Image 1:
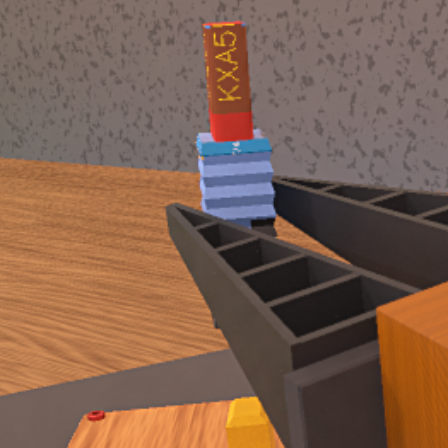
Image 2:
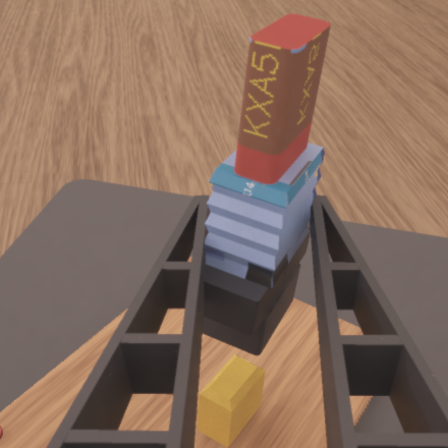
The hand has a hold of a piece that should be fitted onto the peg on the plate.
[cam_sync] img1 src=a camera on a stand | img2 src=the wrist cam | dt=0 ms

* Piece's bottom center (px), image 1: (245, 314)
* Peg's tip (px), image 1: (247, 406)
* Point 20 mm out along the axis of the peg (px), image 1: (239, 338)
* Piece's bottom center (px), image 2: (247, 314)
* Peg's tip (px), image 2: (233, 377)
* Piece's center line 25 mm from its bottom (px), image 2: (258, 241)
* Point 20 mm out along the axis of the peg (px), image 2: (238, 328)
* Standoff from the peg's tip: 27 mm
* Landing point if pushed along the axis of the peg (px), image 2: (240, 380)
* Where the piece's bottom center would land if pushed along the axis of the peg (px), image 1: (256, 406)
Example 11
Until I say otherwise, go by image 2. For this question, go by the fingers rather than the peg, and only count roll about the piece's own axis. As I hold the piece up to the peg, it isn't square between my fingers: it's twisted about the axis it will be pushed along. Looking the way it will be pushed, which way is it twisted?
Clockwise
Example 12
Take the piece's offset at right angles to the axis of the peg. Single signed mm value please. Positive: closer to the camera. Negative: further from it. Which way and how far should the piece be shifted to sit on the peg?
-1
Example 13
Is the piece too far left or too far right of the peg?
right
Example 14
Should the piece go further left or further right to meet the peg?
left
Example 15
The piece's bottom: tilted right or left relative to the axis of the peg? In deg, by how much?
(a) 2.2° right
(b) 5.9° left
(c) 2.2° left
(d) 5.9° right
c
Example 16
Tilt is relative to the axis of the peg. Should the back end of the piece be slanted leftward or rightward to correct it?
It should be slanted leftward.
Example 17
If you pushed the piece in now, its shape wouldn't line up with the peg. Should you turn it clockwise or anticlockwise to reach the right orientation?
Turn it clockwise.
